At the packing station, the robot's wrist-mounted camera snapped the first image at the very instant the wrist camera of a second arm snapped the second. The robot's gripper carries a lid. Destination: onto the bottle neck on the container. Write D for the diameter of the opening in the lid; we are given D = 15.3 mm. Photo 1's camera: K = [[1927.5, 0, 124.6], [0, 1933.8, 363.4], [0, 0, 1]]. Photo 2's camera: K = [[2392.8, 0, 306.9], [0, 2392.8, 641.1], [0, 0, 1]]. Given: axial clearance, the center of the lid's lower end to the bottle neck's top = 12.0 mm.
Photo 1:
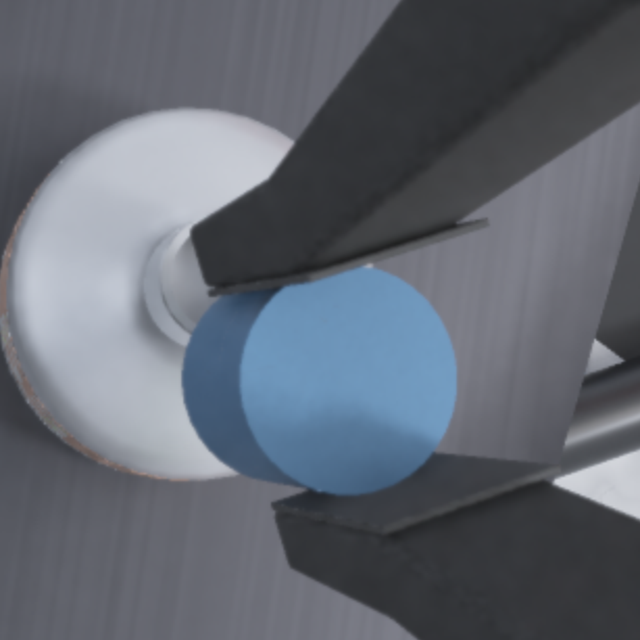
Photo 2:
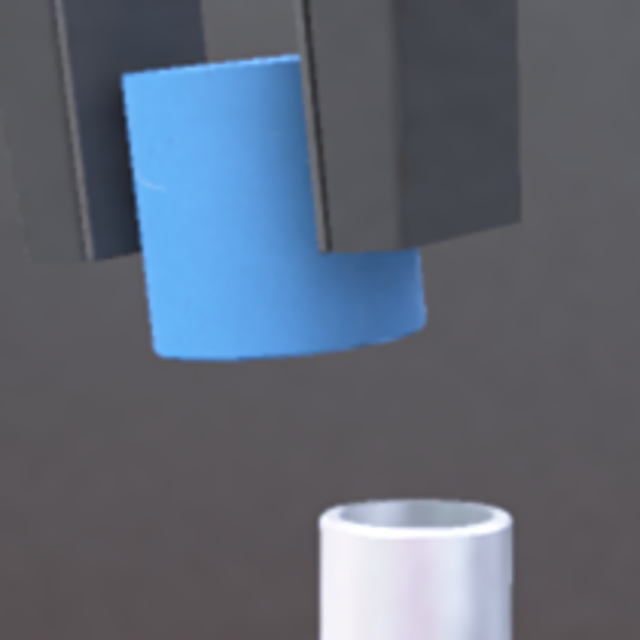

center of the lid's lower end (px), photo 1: (279, 379)
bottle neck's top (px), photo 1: (224, 278)
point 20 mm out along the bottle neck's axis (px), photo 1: (264, 258)
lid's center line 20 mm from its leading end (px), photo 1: (349, 379)
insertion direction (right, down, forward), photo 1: [-0.14, 0.05, 0.99]
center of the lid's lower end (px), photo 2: (290, 339)
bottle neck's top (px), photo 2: (416, 515)
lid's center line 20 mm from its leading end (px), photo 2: (261, 61)
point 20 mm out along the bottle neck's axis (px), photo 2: (418, 234)
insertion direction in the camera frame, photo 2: [0.00, 0.97, 0.23]
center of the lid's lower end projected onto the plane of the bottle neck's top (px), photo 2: (291, 499)
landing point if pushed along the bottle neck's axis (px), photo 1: (255, 383)
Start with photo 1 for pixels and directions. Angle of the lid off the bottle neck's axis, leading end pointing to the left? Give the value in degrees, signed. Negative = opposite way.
5
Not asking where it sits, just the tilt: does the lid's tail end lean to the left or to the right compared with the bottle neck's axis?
right
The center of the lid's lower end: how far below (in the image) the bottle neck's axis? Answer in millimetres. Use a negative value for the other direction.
10.9
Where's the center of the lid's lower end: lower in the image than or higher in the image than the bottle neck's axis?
lower
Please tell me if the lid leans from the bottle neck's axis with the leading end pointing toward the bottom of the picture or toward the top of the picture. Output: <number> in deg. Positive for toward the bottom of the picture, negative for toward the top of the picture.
-2
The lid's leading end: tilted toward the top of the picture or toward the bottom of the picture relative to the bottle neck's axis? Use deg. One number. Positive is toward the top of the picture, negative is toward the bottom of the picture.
2
